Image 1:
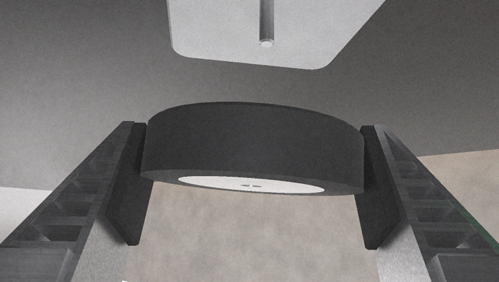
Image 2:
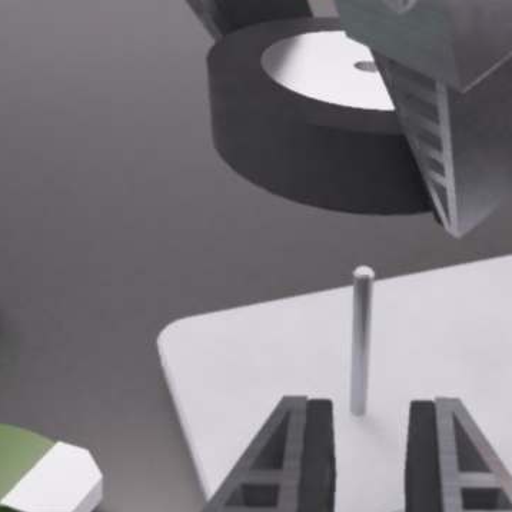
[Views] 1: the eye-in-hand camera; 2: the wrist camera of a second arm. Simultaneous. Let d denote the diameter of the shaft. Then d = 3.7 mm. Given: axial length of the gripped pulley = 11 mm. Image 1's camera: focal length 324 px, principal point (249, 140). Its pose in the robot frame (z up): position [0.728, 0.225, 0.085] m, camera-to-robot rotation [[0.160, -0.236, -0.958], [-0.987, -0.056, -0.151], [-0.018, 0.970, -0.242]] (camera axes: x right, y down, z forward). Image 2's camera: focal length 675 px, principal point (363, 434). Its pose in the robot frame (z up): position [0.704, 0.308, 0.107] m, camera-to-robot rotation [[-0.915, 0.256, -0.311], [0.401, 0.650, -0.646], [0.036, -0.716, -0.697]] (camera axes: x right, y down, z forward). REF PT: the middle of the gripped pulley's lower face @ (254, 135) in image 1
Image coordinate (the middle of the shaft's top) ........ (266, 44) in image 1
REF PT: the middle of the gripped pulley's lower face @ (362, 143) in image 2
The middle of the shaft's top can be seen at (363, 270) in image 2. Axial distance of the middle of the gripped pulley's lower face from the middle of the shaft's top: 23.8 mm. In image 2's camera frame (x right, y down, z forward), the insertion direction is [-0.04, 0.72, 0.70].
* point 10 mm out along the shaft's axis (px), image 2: (366, 218)
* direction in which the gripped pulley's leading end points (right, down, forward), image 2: [-0.09, 0.69, 0.72]
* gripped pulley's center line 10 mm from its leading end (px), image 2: (368, 72)
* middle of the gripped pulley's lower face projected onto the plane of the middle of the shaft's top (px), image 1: (256, 37)
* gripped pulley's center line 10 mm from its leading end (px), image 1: (251, 182)
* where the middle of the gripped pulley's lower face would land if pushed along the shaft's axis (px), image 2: (357, 281)
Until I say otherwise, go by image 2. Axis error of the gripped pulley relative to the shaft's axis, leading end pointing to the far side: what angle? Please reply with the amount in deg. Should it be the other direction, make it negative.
2
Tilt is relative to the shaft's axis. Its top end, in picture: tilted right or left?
right
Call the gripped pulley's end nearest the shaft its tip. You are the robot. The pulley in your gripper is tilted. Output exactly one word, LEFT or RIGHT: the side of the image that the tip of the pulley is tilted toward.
LEFT
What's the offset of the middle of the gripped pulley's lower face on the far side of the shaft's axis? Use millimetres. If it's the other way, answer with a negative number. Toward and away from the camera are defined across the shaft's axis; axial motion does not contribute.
-4
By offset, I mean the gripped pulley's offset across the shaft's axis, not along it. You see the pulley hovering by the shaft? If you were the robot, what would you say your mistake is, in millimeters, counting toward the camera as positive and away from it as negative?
+4 mm
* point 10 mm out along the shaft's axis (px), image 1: (266, 82)
